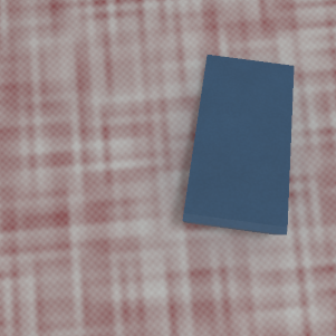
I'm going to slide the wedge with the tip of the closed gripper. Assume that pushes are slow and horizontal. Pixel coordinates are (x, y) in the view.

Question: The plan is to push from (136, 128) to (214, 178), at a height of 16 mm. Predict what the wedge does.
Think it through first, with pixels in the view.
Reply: In the view, it goes mostly right.
The center of mass is at (238, 162).
The push's line passes below the center of mass.
Pushing right, below the center of mass, turns it counterclockwise.
Answer: It slides, and turns counterclockwise by about 20° (seen from above).
